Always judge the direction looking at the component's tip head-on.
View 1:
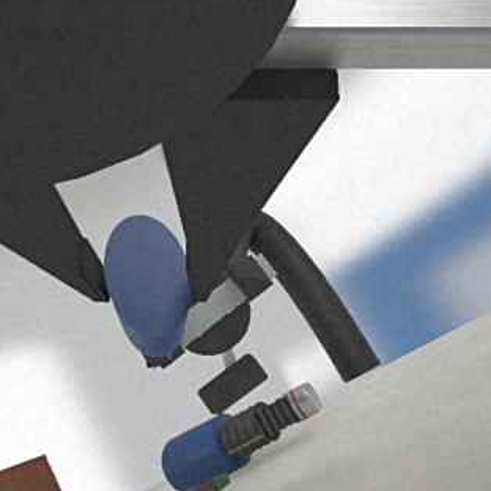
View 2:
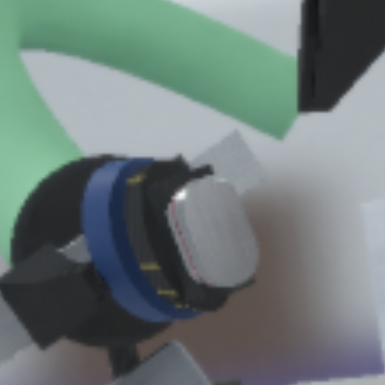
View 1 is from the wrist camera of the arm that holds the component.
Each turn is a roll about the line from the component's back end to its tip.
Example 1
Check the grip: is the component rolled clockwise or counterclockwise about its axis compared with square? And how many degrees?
clockwise, 14°
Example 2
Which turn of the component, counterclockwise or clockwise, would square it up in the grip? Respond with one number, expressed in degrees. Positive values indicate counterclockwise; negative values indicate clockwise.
14
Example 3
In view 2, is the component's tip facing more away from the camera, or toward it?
toward
